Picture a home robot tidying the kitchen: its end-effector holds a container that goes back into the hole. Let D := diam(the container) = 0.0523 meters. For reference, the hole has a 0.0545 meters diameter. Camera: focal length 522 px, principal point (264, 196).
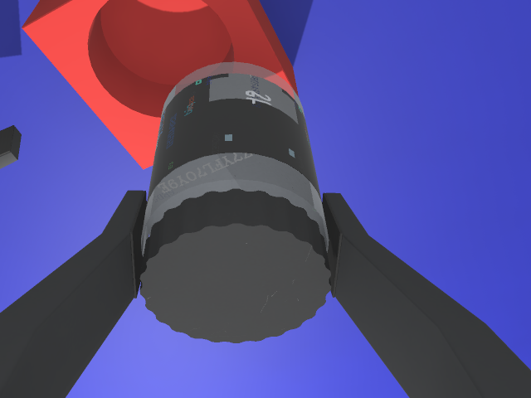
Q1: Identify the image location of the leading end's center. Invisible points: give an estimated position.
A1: (233, 123)

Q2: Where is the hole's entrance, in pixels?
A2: (162, 57)

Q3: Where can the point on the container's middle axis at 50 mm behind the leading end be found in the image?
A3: (235, 219)

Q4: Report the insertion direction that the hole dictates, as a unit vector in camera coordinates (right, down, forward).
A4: [-0.05, -0.67, 0.74]

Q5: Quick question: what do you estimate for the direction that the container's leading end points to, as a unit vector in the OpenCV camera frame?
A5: [-0.05, -0.67, 0.74]

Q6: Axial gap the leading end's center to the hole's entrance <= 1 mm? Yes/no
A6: No

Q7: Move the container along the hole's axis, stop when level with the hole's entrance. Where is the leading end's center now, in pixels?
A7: (232, 91)

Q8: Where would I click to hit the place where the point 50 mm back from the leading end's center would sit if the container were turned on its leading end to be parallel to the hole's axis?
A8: (235, 219)

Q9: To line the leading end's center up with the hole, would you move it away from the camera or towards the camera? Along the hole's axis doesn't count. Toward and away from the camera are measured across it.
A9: Towards
